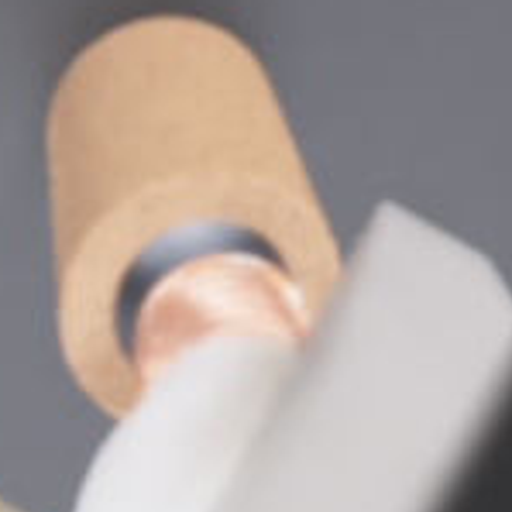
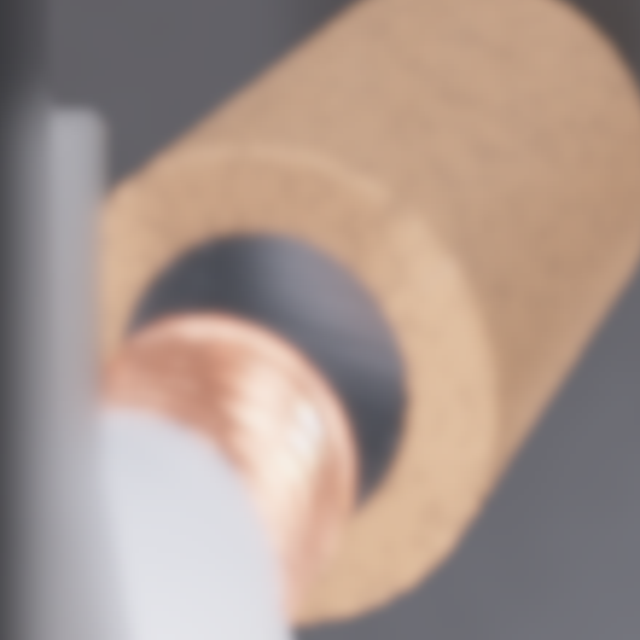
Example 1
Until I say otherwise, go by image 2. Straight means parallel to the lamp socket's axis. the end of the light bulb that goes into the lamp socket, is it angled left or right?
left

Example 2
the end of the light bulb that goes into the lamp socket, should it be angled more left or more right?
right

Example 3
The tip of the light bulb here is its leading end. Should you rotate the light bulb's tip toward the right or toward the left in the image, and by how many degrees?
Toward the right, 2°

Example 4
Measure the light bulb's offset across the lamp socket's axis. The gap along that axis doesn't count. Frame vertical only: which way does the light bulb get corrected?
Toward the top

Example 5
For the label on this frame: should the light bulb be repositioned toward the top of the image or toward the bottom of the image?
Top

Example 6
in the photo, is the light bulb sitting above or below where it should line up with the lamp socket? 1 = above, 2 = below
2
